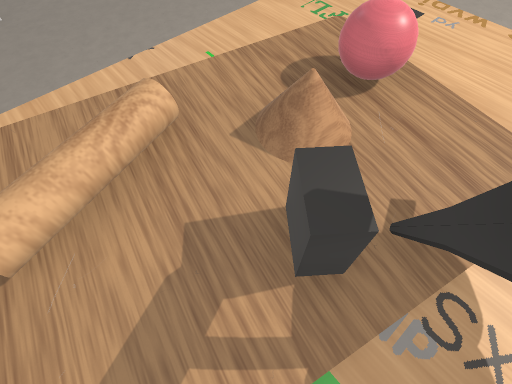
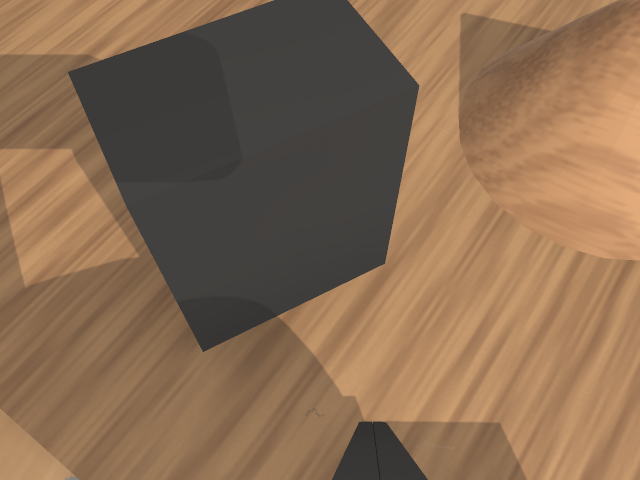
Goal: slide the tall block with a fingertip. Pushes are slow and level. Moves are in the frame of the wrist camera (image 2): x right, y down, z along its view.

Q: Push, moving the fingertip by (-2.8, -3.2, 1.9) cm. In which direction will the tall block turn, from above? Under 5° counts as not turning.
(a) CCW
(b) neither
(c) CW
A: c
